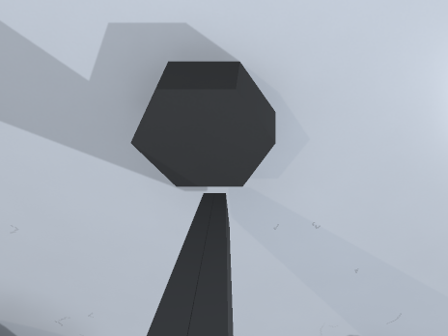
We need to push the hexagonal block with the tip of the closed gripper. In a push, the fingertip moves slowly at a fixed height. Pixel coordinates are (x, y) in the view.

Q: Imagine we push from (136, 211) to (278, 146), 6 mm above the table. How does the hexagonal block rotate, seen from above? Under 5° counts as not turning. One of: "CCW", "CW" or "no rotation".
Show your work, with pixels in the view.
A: In the view, it goes mostly right.
The center of mass is at (206, 126).
The push's line passes below the center of mass.
Pushing right, below the center of mass, turns it counterclockwise.
Answer: CCW
